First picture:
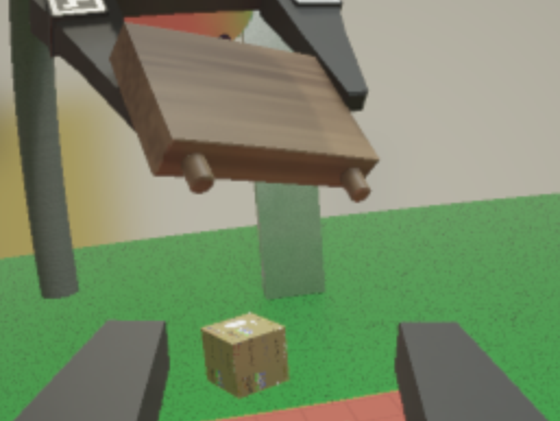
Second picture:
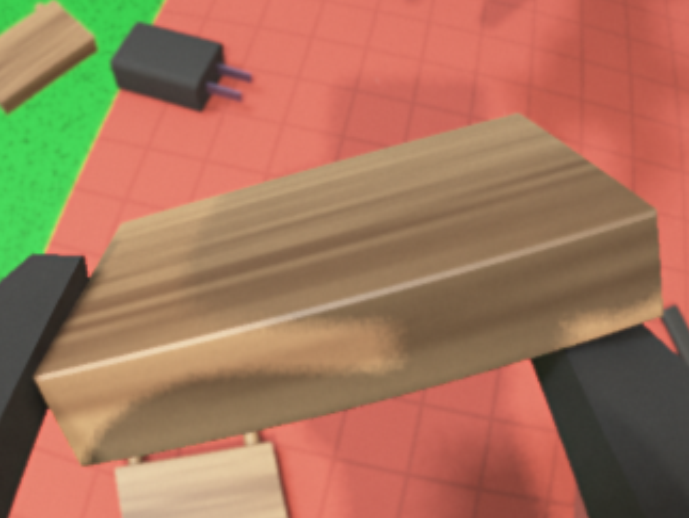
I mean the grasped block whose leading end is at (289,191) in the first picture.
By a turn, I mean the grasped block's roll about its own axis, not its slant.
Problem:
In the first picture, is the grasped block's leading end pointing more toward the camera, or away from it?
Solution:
toward

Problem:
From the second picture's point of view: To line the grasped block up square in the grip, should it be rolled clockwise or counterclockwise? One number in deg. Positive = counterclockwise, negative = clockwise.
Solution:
-16.2

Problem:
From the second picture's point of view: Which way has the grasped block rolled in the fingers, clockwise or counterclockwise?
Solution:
counterclockwise

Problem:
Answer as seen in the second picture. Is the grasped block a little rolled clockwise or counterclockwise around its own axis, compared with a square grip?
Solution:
counterclockwise
